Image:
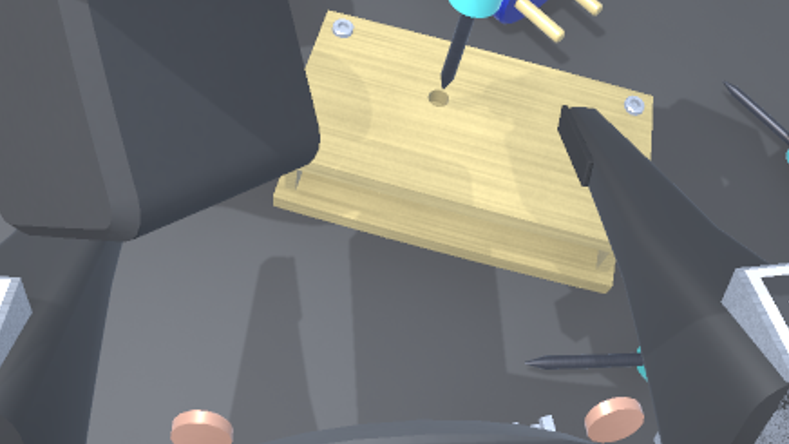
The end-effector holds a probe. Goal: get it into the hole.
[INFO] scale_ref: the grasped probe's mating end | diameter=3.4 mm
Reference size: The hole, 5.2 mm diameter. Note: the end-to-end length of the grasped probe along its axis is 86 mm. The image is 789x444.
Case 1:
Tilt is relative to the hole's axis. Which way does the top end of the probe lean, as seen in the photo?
Right
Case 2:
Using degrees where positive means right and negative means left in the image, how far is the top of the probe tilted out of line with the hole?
2°
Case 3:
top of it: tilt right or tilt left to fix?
left
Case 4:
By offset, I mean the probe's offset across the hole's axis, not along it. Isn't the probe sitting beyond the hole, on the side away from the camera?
No
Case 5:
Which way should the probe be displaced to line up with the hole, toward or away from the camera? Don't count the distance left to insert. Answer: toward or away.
away
